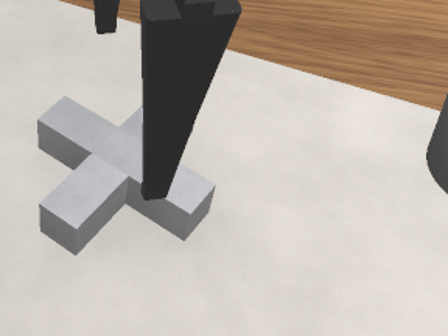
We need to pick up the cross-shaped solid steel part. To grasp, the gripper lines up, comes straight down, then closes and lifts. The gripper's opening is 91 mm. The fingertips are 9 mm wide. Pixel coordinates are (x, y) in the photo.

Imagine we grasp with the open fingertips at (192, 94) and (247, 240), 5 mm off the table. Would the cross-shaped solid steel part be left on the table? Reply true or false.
true
